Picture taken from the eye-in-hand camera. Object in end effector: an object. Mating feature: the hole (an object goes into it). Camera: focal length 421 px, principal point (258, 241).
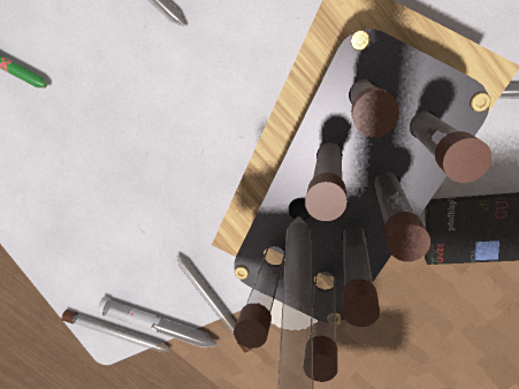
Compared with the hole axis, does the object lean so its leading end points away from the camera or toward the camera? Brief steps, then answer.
Leading end at (298, 219)
50 mm back along its center line: (296, 319)
If it were straight, that would be at (284, 282)
The difference has a component of 37.3 px away from the camera
At about 2.96 px/mm, that's 37.3 / 2.96 = 12.6 mm
Its back end leans asin(12.6 / 50) = 15° that way, so its leading end points toward the camera
So: toward
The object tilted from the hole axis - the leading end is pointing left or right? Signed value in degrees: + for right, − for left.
-7
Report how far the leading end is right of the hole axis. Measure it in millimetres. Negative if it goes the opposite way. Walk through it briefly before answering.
Leading end at (298, 219), hole at (300, 209)
Gap along the axis ≈ 11.5 mm
Pushed straight in, it lands at (301, 209)
Its miss has a component of 0.8 px right
Scale that way ≈ 2.44 px/mm
Offset = 0.8 / 2.44 = 0.3 mm
So: +0.3
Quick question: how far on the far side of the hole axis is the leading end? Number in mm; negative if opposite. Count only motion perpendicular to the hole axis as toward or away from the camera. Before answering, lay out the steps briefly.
Leading end at (298, 219), hole at (300, 209)
Gap along the axis ≈ 11.5 mm
Pushed straight in, it lands at (301, 209)
Its miss has a component of 0.4 px toward the camera
Scale that way ≈ 2.3 px/mm
Offset = 0.4 / 2.3 = 0.2 mm
So: -0.2
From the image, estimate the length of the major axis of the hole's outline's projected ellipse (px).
24
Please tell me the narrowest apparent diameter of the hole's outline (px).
23
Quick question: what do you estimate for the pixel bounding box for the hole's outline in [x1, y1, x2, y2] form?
[288, 197, 312, 220]
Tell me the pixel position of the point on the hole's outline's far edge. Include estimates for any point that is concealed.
(297, 220)
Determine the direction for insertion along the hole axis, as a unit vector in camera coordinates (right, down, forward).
[0.17, -0.40, 0.90]
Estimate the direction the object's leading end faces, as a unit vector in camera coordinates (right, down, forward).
[0.09, -0.64, 0.77]
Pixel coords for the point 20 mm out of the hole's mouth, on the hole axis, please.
(295, 227)
